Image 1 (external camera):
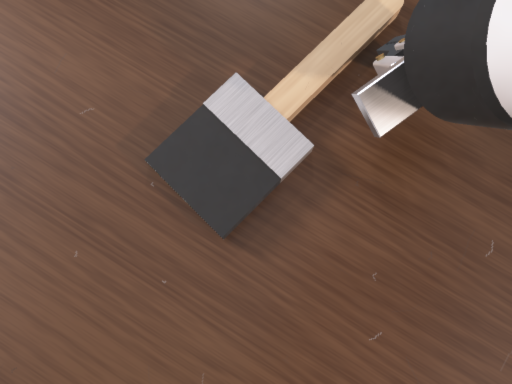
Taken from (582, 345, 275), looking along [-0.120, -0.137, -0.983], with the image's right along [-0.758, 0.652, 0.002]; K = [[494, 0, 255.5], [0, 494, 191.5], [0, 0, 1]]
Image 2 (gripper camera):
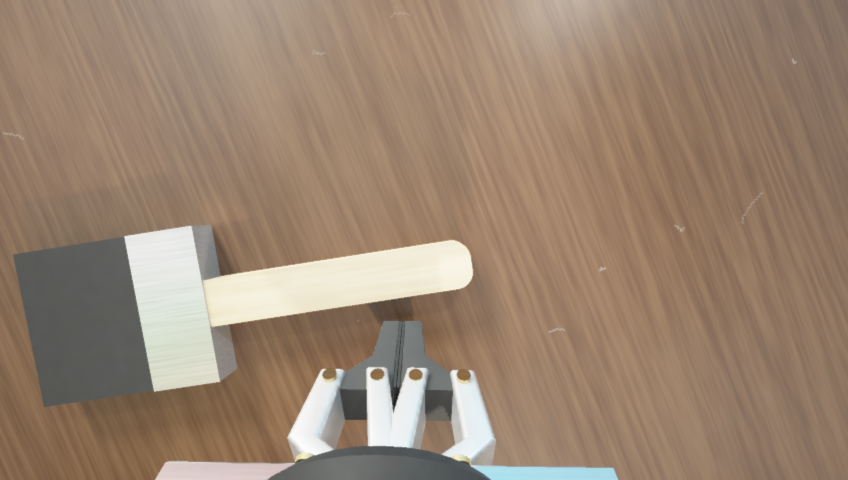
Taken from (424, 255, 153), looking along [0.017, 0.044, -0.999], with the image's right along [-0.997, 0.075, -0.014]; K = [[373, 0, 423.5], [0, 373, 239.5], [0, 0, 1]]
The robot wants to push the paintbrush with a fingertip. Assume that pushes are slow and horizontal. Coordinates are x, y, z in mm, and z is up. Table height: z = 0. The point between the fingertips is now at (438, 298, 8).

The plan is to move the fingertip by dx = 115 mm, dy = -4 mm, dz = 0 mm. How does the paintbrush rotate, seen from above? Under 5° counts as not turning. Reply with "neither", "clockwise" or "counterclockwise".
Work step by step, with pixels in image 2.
The push goes from (403, 335) to (113, 347).
In image 2, it goes mostly left.
The center of mass is at (202, 302). Projected to the push's height, it's at (198, 304).
The push's line passes below the center of mass.
Pushing left, below the center of mass, turns it clockwise.
Answer: clockwise
